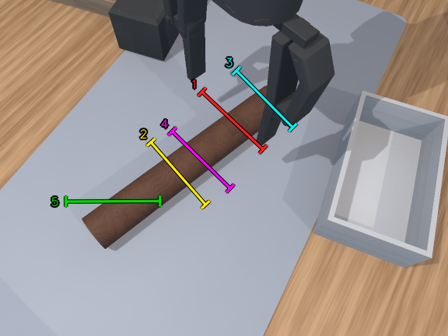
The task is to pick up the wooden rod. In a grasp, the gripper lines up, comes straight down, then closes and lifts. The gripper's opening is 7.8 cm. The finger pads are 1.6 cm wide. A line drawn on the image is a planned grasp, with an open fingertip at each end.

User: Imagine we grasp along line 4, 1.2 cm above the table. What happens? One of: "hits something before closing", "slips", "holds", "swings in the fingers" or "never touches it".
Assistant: holds
